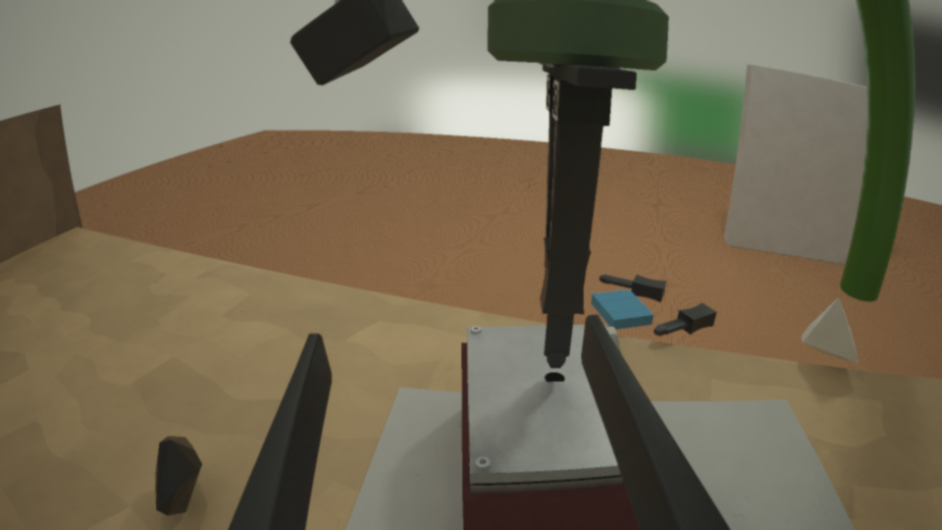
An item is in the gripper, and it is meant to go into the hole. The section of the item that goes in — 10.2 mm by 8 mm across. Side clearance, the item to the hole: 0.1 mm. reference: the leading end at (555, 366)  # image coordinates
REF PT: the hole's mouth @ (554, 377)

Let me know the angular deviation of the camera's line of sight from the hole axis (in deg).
53.1°

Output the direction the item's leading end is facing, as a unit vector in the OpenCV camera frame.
[-0.01, 0.91, 0.41]

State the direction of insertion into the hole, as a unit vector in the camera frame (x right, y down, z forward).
[-0.01, 0.91, 0.41]

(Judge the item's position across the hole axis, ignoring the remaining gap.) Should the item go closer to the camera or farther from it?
Closer

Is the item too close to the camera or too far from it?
Too far

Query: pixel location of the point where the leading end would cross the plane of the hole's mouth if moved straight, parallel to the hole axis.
(554, 376)

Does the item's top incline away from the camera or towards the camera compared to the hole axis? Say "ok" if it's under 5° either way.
ok

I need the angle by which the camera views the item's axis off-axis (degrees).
54.4°

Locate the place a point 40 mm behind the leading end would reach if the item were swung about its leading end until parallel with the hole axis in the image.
(562, 300)

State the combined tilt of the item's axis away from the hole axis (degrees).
0.0°
